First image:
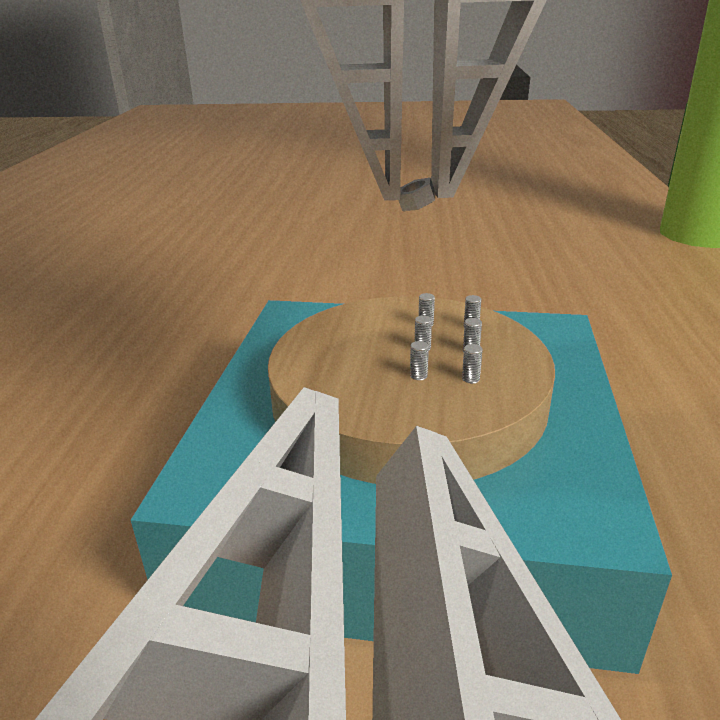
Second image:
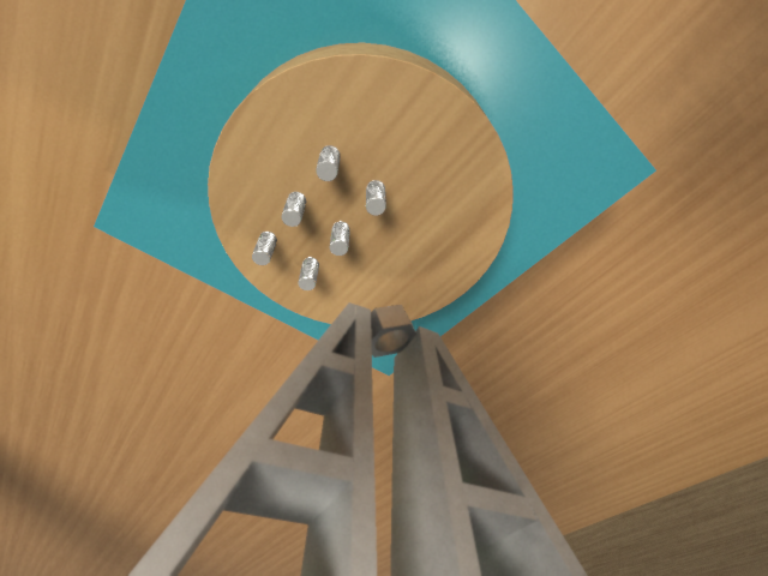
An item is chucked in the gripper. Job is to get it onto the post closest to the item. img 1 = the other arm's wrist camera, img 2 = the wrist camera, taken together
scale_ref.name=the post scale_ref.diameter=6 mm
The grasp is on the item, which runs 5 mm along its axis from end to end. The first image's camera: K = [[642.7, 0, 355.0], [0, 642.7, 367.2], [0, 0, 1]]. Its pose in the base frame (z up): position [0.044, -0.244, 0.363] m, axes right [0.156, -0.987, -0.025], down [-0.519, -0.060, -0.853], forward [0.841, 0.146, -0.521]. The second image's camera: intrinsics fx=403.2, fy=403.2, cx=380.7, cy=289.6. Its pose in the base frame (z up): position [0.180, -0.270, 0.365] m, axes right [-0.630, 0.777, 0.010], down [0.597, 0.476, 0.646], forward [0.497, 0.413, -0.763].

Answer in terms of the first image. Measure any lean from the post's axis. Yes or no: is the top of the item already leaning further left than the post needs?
yes

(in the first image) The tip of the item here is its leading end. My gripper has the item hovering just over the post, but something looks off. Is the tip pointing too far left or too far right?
Too far right.

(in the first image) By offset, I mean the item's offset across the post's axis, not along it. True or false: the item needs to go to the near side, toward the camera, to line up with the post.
False

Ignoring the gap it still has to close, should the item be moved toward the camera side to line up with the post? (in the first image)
No

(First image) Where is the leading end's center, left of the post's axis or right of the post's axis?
Left

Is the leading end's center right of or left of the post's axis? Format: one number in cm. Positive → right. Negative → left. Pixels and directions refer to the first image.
-0.13
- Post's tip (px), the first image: [419, 345]
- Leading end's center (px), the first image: [419, 203]
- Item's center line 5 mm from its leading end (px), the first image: [413, 186]
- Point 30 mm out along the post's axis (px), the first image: [422, 257]
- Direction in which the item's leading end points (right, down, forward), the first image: [0.37, 0.79, 0.49]
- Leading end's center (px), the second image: [383, 320]
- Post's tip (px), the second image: [375, 207]
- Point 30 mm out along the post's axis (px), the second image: [375, 270]
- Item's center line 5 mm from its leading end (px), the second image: [391, 340]
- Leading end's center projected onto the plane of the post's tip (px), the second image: [381, 207]
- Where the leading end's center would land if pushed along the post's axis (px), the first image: [415, 346]
